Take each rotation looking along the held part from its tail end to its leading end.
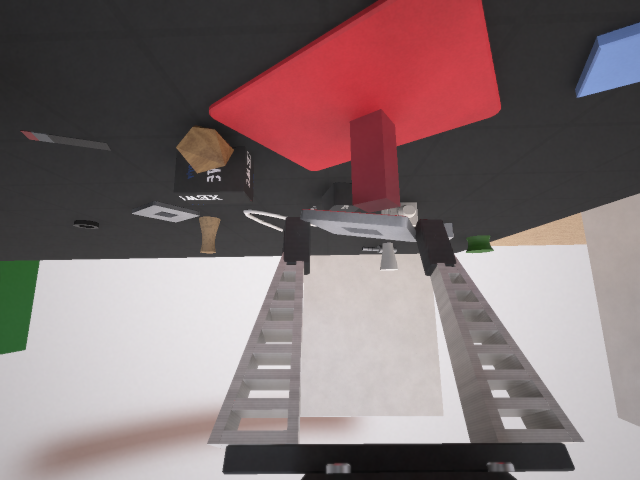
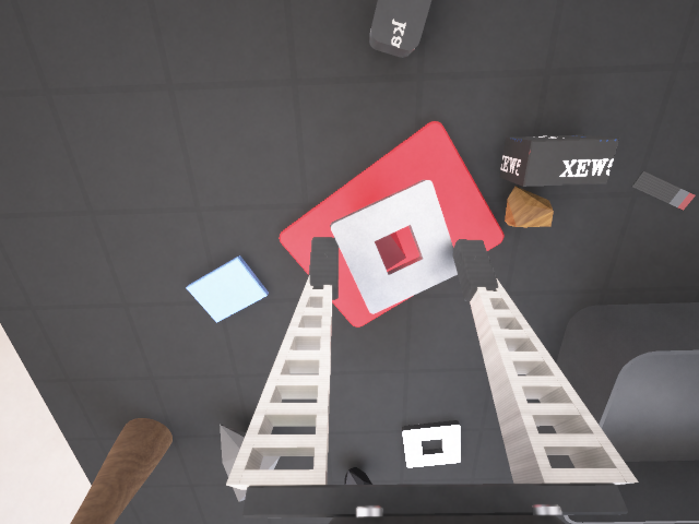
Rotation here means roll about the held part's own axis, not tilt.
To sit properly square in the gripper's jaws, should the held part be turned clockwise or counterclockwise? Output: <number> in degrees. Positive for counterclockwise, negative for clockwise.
-24.8
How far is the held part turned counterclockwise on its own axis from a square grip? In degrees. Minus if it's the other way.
24.8
